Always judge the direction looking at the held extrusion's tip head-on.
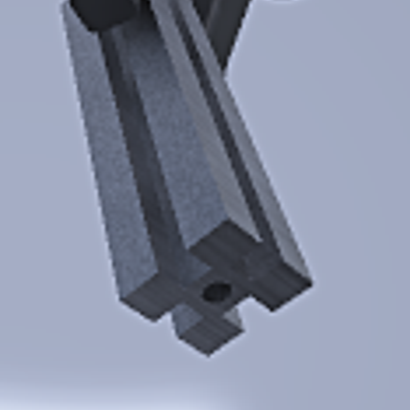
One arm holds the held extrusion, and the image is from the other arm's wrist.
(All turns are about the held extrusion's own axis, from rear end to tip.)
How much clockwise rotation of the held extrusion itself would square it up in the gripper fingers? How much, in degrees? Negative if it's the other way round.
13
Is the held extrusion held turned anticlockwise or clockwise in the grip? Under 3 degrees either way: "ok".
Anticlockwise
